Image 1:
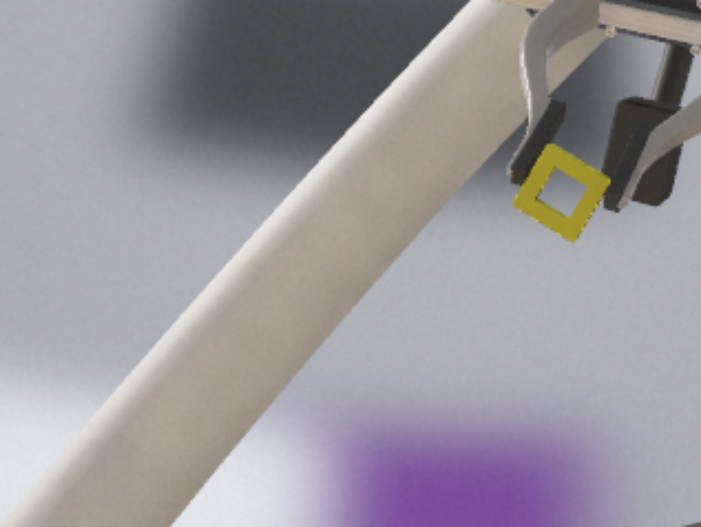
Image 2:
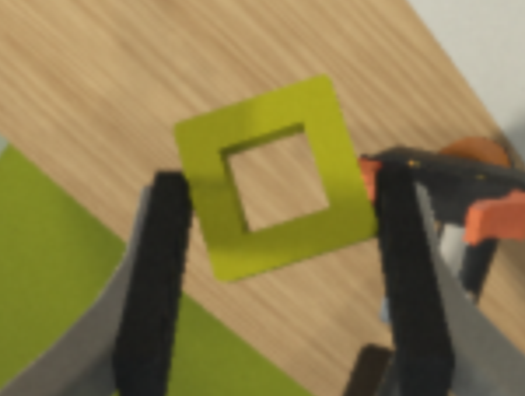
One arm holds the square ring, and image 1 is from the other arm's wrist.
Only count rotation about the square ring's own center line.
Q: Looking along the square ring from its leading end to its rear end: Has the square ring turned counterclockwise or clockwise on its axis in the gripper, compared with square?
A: clockwise

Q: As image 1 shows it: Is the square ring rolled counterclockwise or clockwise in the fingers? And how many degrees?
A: 17.0° clockwise

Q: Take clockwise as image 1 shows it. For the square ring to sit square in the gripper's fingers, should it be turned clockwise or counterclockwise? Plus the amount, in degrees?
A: 17.0° counterclockwise
